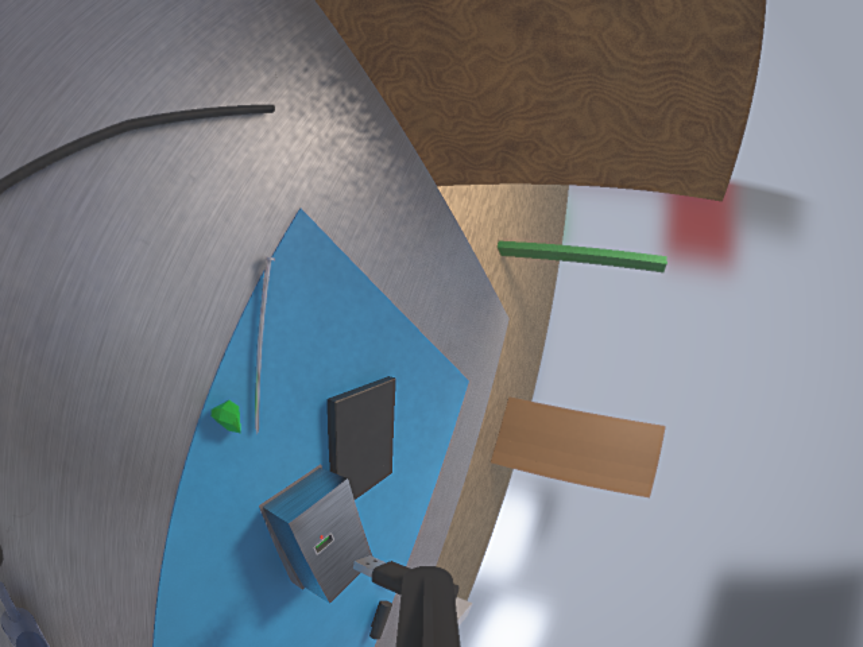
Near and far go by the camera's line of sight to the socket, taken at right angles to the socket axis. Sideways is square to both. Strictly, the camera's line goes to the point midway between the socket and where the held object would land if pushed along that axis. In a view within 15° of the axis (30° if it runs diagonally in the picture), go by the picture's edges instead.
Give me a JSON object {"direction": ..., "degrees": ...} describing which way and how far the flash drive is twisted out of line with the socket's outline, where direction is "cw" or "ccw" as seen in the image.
{"direction": "cw", "degrees": 30.1}

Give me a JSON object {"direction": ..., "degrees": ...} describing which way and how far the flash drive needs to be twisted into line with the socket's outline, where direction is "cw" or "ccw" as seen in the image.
{"direction": "ccw", "degrees": 30.1}

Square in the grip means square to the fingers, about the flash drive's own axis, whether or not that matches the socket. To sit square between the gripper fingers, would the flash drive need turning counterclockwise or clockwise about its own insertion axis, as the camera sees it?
Counterclockwise

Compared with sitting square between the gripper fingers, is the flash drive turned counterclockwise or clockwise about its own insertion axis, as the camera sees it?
Clockwise
